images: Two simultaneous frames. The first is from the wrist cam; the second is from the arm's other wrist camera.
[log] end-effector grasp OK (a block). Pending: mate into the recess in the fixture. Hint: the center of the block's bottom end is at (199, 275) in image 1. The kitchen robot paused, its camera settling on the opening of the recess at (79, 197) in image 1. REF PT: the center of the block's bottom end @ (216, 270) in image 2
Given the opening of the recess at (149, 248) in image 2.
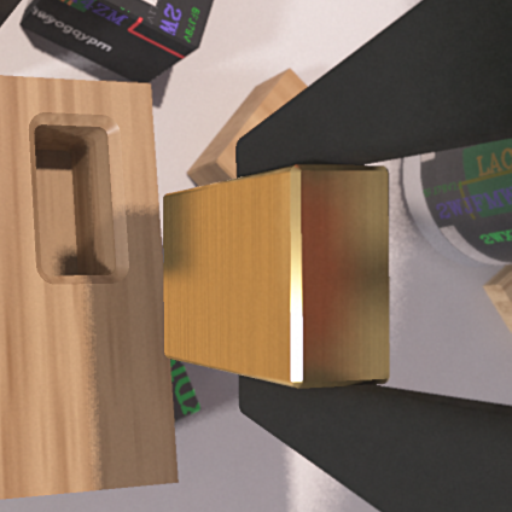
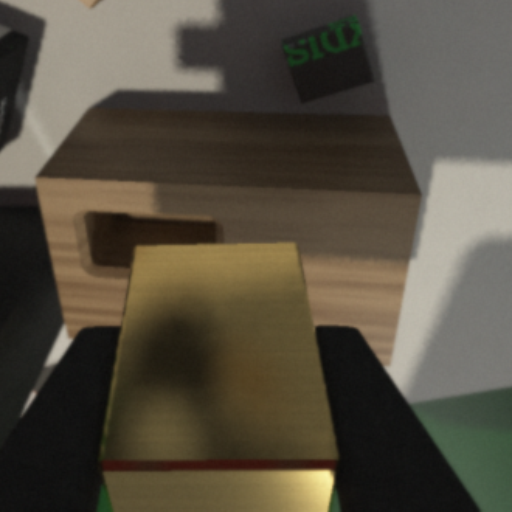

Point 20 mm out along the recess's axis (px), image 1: (125, 175)
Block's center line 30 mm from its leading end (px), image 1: (301, 275)
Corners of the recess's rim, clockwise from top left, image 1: (37, 121), (111, 124), (121, 273), (45, 274)
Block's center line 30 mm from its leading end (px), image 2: (218, 424)
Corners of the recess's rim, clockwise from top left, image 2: (80, 215), (214, 222), (216, 279), (89, 271)
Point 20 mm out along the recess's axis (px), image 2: (128, 309)
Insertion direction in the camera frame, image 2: [0.14, -0.46, 0.88]
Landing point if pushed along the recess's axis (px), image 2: (227, 206)
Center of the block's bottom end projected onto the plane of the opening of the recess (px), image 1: (141, 287)
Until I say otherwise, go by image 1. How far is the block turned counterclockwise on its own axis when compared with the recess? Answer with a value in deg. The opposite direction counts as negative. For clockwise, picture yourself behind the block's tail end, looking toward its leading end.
0.0
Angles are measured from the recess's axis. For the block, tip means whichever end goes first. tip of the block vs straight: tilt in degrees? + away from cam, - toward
+6.8°
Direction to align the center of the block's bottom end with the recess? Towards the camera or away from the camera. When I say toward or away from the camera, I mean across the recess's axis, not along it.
Towards
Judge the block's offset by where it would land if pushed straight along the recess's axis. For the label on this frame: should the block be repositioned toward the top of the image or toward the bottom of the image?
Top
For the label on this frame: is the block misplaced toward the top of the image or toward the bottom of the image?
Bottom
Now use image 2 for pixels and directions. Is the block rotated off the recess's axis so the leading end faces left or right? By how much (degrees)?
Left, 7.8°
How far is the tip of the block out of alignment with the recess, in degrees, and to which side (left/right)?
7.8 degrees, left
